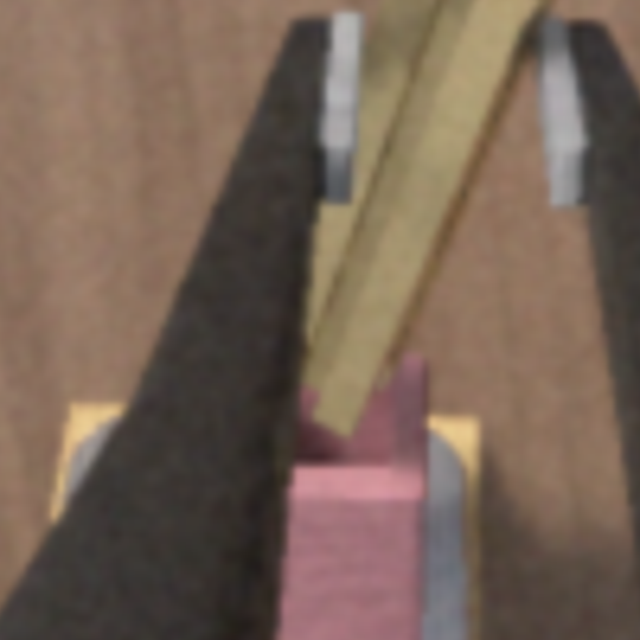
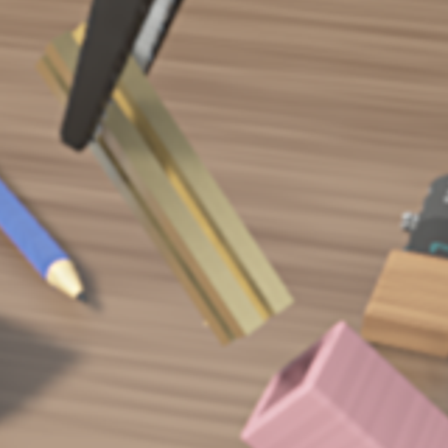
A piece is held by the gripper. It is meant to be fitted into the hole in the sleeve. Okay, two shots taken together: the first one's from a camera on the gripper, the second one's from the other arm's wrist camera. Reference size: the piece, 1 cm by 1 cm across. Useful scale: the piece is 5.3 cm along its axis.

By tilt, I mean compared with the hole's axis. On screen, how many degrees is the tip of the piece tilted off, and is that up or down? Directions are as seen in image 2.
14°, down
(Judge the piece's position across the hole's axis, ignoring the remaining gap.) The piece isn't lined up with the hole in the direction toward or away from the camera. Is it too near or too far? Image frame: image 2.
Too near
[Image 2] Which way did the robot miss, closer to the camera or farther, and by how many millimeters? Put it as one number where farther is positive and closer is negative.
-2.3 mm
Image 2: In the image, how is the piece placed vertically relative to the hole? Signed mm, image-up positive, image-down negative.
+2.9 mm
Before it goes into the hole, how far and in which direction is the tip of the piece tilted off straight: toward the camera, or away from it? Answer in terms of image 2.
6° toward the camera
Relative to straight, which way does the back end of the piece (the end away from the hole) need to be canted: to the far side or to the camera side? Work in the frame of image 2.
Camera side
